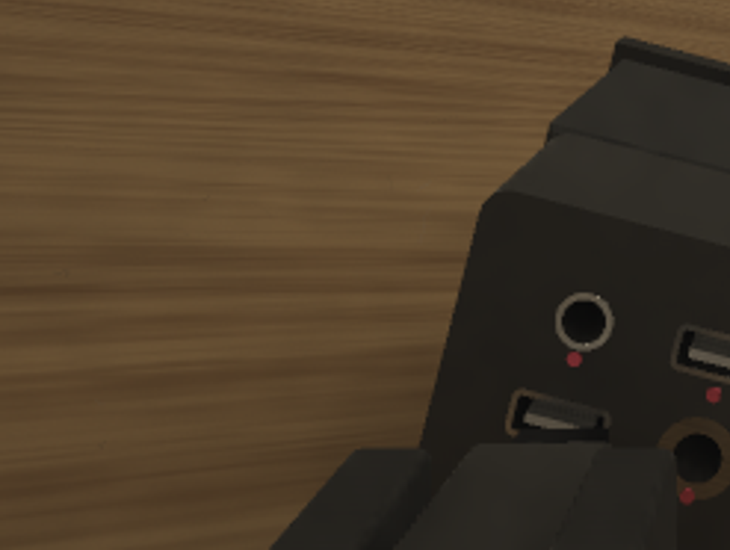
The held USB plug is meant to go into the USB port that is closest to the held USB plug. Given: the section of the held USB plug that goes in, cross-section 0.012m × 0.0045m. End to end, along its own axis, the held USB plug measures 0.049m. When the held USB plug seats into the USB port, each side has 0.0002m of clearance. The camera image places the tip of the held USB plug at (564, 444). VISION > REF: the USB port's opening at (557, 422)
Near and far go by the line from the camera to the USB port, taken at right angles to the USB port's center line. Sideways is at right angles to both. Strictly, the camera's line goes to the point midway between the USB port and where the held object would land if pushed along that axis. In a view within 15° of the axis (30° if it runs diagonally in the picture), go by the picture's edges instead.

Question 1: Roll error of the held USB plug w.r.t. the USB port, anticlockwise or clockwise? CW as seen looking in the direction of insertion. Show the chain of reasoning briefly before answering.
Across its leading end, its midline runs from (519, 445) to (608, 444)
Matched to the USB port, that would run from (521, 433) to (607, 456)
So it's rolled about 15° anticlockwise
=> Anticlockwise
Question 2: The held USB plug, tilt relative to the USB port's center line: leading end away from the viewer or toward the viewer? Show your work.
Leading end at (564, 444)
20 mm back along its center line: (524, 511)
If it were straight, that would be at (518, 533)
The difference has a component of 21.3 px toward the viewer
At about 8.45 px/mm, that's 21.3 / 8.45 = 2.5 mm
Its back end leans asin(2.5 / 20) = 7° that way, so its leading end points away from the viewer
=> Away
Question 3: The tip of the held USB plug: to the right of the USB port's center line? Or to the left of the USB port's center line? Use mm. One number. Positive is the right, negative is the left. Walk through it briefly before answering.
Leading end at (564, 444), USB port at (557, 422)
Gap along the axis ≈ 4.3 mm
Pushed straight in, it lands at (572, 428)
Its miss has a component of 15.9 px to the right
Scale that way ≈ 7.19 px/mm
Offset = 15.9 / 7.19 = 2.2 mm
=> 2.2
